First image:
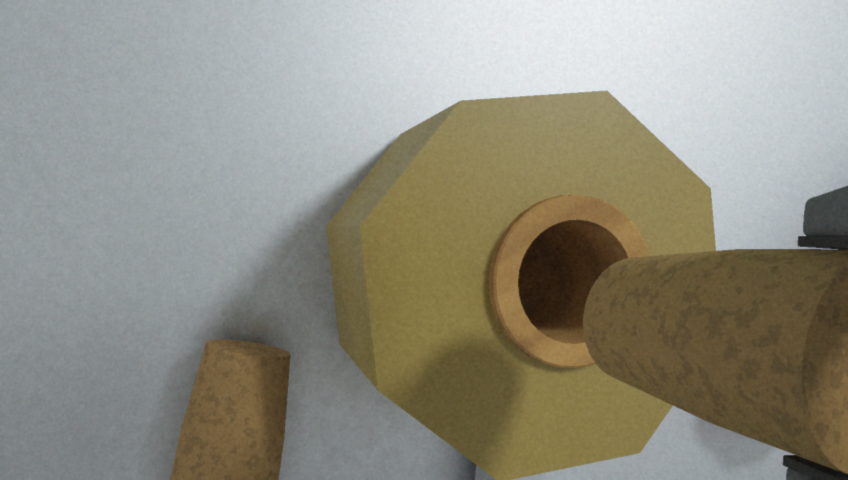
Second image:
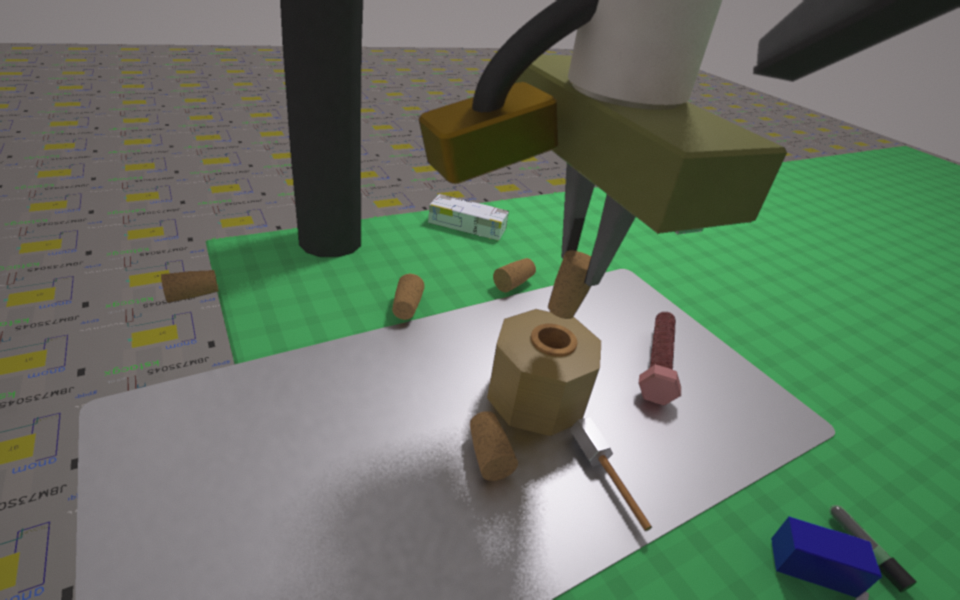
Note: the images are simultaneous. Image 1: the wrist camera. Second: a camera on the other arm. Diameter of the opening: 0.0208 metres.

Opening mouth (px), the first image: (576, 281)
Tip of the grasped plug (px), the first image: (633, 319)
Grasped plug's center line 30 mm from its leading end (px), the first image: (837, 356)
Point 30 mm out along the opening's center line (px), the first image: (678, 299)
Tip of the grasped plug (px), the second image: (560, 310)
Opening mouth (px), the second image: (554, 337)
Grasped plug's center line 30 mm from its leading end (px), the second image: (579, 267)
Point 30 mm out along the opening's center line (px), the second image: (564, 298)
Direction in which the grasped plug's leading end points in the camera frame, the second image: [-0.28, 0.82, 0.50]
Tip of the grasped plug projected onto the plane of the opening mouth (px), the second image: (552, 342)
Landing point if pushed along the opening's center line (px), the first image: (558, 301)

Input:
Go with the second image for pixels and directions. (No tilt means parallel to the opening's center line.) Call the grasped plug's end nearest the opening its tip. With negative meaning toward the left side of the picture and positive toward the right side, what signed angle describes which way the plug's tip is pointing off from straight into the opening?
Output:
-8°

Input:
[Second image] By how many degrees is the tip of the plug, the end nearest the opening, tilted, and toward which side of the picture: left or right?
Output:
8° to the left

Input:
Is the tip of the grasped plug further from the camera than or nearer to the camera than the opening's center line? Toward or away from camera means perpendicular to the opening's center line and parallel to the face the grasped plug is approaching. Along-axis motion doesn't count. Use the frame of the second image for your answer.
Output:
Nearer

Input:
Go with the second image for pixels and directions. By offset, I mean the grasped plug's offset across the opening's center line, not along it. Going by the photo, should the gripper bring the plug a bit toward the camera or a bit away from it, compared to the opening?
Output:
A bit away from the camera, 4.4 mm.

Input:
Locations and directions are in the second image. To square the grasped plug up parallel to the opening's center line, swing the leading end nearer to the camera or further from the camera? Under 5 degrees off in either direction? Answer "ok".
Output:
Further
